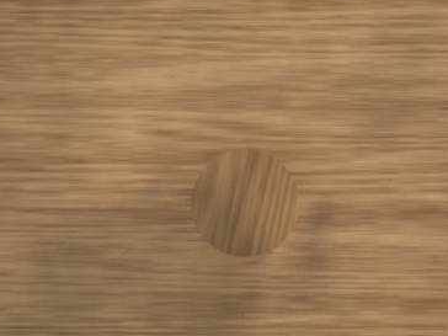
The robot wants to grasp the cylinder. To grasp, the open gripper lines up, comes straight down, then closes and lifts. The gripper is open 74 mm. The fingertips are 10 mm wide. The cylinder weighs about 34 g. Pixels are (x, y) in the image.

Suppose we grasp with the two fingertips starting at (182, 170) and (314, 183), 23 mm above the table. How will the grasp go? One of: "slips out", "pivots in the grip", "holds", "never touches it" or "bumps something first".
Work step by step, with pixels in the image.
Way in: clear.
Between the pads: nothing. They close 2 mm short of it.
Answer: never touches it
